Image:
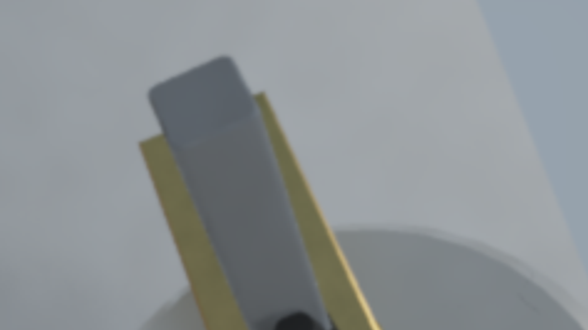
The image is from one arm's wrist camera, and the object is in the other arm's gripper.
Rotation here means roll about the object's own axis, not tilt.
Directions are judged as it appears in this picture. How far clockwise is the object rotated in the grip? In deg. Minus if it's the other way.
-2
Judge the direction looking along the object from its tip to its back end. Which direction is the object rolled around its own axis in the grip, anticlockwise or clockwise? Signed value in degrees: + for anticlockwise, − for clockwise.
2
